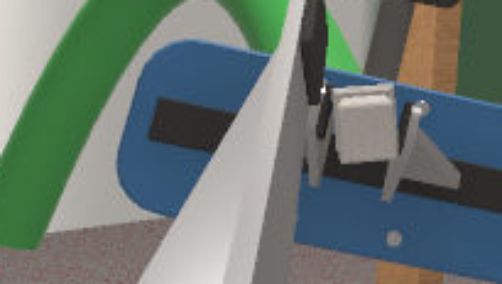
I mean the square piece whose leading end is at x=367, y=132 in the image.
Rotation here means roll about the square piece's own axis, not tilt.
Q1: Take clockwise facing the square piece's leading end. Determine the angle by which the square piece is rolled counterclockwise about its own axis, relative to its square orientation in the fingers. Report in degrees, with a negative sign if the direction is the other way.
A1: 17.1

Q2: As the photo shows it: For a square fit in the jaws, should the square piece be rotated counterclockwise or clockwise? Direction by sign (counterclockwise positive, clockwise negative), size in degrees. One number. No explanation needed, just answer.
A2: -17.1

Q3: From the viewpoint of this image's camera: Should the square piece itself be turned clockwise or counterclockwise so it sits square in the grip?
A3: Clockwise
